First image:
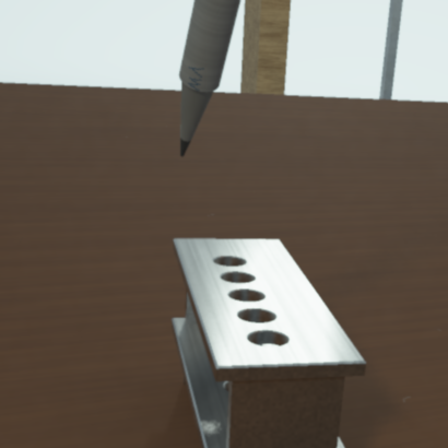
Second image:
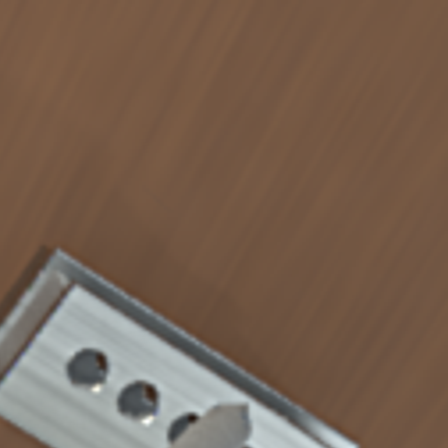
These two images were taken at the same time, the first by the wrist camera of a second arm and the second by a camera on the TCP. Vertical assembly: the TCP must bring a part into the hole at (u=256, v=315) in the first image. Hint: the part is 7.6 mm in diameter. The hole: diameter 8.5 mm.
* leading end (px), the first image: [181, 155]
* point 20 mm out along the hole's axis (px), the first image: [262, 228]
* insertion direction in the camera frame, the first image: [-0.10, 0.92, 0.38]
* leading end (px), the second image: [247, 404]
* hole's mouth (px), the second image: [139, 402]
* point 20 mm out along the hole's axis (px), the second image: [161, 444]
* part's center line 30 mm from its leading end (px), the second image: [210, 444]
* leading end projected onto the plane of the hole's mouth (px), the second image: [196, 335]
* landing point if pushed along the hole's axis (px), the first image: [178, 315]
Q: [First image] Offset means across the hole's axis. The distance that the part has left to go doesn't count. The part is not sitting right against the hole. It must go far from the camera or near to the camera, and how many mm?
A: Far from the camera, by 2.1 mm.
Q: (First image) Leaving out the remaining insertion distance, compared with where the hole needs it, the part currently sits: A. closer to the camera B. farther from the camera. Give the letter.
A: A
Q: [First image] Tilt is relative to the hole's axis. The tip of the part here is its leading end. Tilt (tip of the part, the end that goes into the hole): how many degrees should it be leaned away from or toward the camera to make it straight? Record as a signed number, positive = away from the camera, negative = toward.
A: -26.3°
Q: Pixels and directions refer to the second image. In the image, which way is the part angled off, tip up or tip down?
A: Tip down
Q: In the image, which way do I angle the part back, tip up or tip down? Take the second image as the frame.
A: Tip up
